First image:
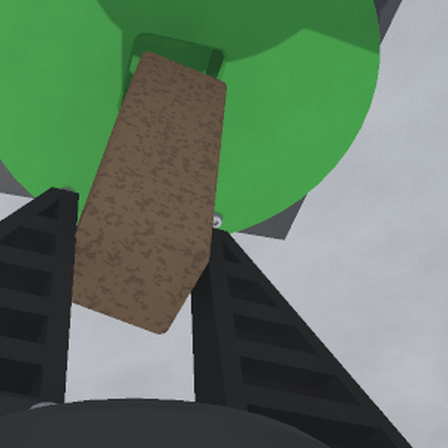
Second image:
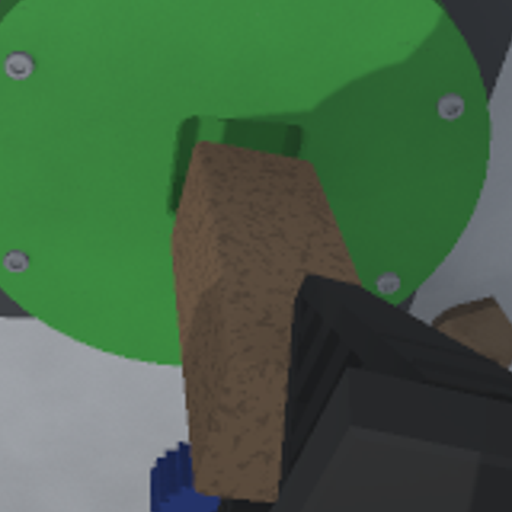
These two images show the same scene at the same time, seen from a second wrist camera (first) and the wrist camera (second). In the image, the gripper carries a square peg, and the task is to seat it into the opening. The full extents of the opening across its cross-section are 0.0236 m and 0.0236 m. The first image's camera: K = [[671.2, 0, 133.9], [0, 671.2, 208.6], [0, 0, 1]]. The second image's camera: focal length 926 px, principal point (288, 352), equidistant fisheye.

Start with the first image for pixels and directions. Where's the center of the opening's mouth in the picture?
(171, 83)

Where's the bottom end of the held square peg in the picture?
(169, 104)

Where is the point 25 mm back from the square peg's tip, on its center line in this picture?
(157, 155)

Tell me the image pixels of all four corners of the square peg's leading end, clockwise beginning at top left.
(143, 48), (229, 83), (193, 155), (114, 123)

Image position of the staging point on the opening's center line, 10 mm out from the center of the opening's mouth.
(173, 102)

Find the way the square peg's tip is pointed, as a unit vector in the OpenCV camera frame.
[0.16, -0.59, 0.79]

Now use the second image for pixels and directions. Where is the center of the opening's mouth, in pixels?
(235, 174)

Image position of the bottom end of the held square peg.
(241, 205)

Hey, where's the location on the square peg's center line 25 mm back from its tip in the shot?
(257, 275)

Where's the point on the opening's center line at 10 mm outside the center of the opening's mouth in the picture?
(239, 205)

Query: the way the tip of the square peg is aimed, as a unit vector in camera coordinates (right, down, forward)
[-0.15, -0.59, 0.79]

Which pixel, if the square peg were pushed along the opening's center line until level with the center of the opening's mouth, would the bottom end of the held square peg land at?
(236, 169)

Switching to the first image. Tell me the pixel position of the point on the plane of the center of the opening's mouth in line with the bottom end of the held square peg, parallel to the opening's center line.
(167, 83)

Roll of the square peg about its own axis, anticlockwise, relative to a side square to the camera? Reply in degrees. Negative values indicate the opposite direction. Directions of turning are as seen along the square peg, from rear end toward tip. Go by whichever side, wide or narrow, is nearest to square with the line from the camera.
-9

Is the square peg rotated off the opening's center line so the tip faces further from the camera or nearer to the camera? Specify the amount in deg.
4 degrees further

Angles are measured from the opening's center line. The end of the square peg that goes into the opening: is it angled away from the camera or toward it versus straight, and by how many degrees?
Away from the camera, 4°

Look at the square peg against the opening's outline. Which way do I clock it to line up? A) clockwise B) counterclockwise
B

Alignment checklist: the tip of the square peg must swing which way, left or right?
left

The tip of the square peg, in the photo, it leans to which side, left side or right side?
right

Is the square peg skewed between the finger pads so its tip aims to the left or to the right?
right
